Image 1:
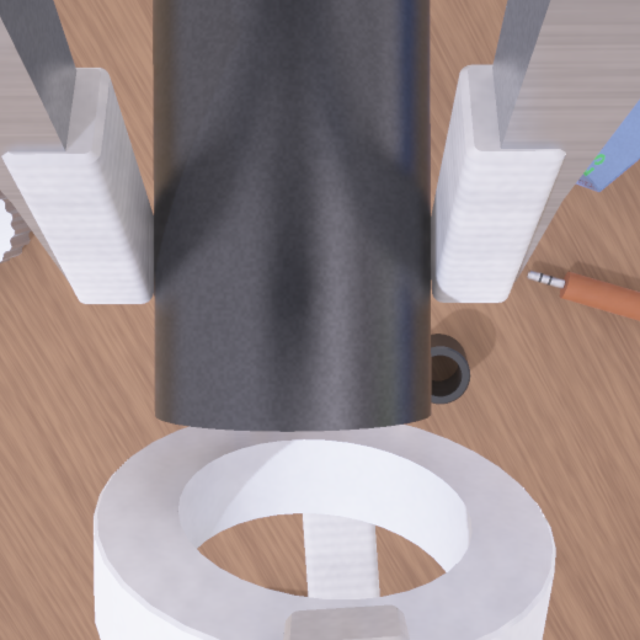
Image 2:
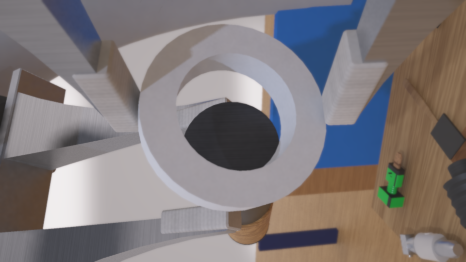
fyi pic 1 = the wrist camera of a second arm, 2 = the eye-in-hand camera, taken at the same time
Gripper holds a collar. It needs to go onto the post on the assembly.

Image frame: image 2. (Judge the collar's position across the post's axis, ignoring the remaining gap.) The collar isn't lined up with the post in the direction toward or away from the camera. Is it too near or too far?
Too far
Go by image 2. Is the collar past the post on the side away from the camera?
Yes
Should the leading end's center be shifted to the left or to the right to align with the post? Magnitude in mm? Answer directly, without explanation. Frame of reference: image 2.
1 mm left
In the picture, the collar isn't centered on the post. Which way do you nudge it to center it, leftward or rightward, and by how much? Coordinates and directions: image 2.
Leftward, 1 mm
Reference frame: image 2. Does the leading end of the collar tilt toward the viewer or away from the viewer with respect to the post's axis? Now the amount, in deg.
8 degrees away
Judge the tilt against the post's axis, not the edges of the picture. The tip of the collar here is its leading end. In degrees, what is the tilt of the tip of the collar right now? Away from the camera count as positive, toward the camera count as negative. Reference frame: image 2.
+8°
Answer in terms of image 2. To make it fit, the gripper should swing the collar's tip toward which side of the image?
Right
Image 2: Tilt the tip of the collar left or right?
Right
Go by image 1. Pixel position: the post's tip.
[293, 412]
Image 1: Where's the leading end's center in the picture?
[325, 508]
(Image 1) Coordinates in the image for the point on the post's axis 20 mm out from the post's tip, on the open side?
[294, 636]
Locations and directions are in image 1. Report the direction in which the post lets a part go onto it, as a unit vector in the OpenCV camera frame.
[0.00, -1.00, -0.01]
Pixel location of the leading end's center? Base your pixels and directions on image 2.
[228, 122]
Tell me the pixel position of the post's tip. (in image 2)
[230, 145]
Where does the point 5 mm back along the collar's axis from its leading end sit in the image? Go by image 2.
[234, 115]
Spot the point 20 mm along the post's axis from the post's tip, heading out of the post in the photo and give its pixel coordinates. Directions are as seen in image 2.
[223, 112]
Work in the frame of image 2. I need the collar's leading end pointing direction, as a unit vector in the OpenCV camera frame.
[-0.26, 0.29, 0.92]
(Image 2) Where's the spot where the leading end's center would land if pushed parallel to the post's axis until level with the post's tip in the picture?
[230, 135]
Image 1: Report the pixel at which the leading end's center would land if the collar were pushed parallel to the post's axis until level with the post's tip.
[324, 412]
